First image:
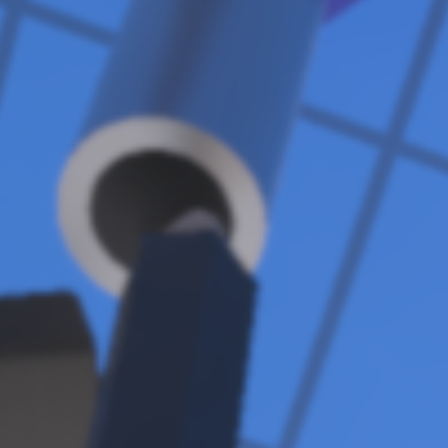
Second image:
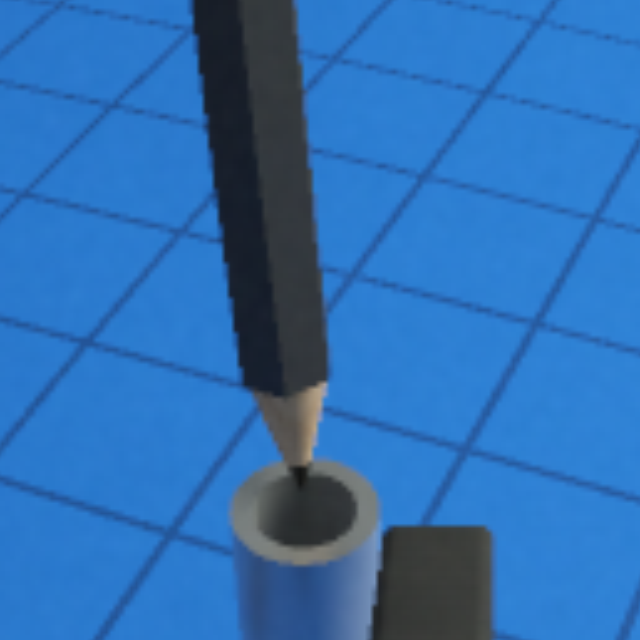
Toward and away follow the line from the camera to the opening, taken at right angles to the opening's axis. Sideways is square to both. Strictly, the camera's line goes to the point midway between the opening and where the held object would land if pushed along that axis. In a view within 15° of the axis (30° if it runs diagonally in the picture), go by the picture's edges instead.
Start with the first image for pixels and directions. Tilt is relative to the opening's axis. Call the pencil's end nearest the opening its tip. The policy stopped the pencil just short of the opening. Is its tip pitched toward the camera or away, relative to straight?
Its tip is pitched away from the camera.
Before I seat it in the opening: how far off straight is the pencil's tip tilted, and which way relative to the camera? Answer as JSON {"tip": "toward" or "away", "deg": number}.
{"tip": "away", "deg": 5.6}
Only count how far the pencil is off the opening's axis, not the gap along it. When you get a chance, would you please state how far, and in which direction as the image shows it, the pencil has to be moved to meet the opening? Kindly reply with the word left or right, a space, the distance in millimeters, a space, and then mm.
left 2.3 mm
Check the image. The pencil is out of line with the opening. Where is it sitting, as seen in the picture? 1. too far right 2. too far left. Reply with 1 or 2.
1
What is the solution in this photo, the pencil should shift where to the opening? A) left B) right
A
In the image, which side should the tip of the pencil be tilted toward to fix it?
Right
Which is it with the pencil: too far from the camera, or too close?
Too close to the camera, 1.4 mm.
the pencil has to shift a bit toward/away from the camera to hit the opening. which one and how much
away, 1.4 mm
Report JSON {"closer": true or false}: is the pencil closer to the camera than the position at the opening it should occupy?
{"closer": true}
